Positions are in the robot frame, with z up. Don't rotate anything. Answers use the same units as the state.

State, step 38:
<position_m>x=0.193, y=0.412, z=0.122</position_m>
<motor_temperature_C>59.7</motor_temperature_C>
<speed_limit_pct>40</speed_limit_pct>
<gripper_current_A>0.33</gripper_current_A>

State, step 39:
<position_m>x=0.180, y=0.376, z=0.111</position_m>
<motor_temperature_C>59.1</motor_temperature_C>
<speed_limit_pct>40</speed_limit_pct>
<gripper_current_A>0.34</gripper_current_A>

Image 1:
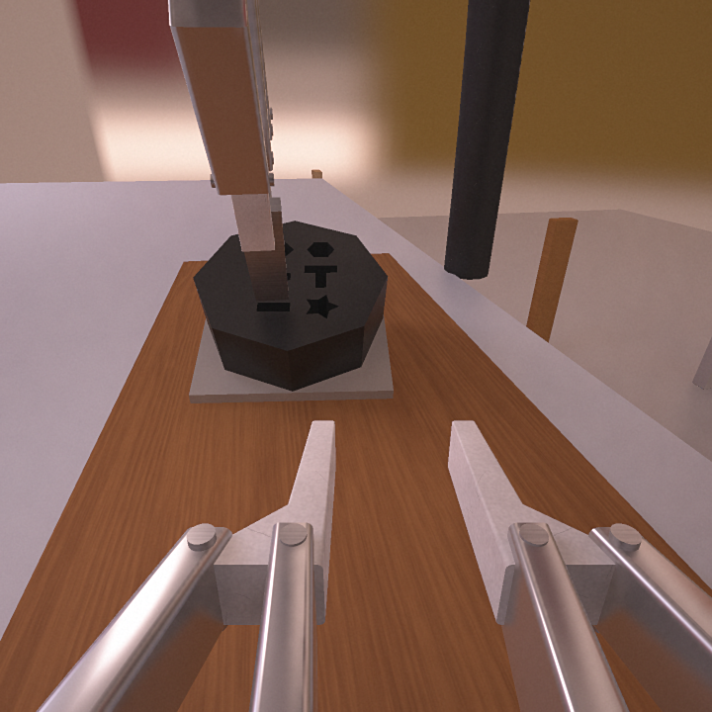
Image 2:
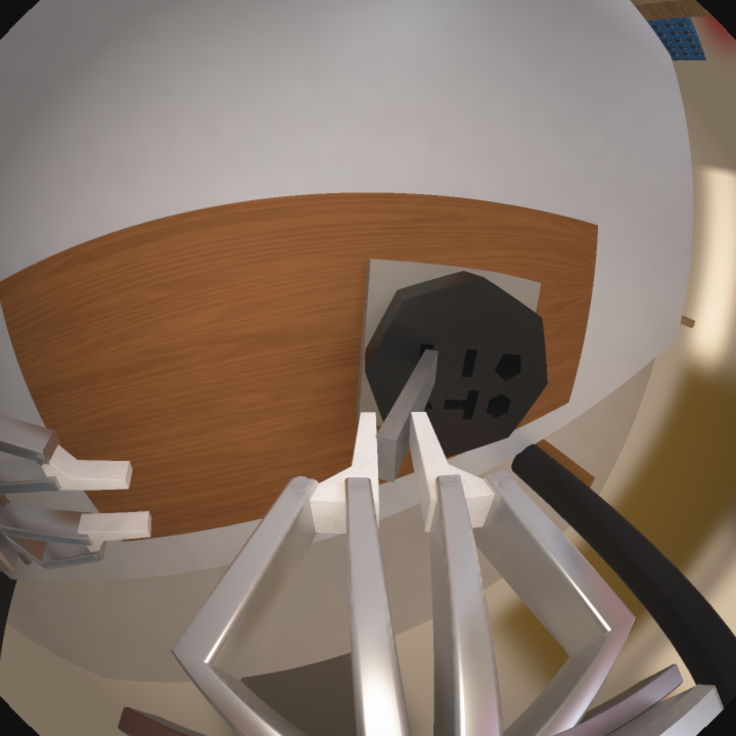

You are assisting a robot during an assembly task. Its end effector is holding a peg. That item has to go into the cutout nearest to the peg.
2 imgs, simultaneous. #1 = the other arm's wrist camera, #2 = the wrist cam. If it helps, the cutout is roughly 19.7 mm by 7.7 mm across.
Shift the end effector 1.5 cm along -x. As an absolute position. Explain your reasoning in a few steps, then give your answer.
Now at x=0.180, y=0.376, z=0.111
Move by x=-0.015, y=0.000, z=0.000
x: 0.180 - 0.015 = 0.165
y: 0.376 + 0.000 = 0.376
z: 0.111 + 0.000 = 0.111
Answer: x=0.165, y=0.376, z=0.111
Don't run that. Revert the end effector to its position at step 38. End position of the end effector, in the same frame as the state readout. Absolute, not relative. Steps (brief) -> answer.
Now at x=0.180, y=0.376, z=0.111
Move by x=0.013, y=0.036, z=0.011
x: 0.180 + 0.013 = 0.193
y: 0.376 + 0.036 = 0.412
z: 0.111 + 0.011 = 0.122
Answer: x=0.193, y=0.412, z=0.122
